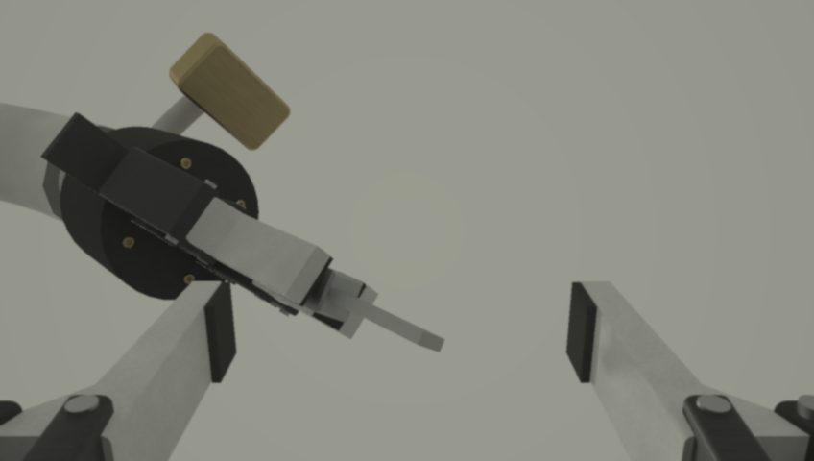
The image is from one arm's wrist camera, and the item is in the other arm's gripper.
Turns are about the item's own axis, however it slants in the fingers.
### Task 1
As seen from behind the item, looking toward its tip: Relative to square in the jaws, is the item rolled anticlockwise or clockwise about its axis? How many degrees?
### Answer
12° clockwise
